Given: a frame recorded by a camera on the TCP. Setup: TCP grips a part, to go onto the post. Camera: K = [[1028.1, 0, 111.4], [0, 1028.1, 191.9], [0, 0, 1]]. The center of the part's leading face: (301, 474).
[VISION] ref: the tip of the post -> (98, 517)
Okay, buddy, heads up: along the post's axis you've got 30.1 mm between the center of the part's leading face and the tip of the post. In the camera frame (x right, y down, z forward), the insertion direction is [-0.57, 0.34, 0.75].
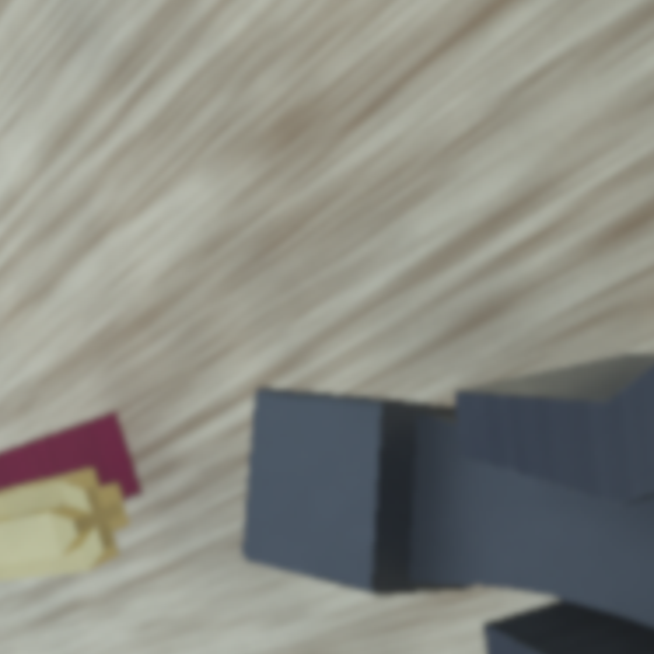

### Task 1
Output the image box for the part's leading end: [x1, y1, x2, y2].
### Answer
[238, 385, 355, 561]
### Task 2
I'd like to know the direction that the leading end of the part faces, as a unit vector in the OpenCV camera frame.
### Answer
[-0.65, 0.08, 0.76]
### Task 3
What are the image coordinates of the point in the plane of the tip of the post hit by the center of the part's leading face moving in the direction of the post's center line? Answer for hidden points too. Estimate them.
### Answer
(151, 502)
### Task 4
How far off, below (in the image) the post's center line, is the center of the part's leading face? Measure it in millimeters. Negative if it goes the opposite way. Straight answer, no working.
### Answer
-0.6
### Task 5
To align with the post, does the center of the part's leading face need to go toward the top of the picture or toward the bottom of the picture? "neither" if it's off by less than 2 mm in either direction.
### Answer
neither
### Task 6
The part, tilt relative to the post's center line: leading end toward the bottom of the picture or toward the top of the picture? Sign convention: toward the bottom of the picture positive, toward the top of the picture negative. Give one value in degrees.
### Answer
-15
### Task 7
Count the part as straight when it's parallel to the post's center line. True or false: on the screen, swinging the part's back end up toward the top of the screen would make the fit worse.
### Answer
False
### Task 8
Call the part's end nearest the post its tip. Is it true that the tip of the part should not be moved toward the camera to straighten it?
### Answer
Yes
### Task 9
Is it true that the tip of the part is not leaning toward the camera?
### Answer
No
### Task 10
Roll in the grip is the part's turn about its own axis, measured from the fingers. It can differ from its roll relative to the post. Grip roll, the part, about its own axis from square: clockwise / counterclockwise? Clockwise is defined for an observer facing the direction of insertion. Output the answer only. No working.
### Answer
clockwise
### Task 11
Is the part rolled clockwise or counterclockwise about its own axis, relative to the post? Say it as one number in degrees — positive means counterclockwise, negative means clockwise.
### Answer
-19
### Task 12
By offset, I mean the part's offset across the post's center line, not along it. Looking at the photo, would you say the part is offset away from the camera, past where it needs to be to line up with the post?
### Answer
Yes
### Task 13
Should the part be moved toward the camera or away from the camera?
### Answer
toward the camera
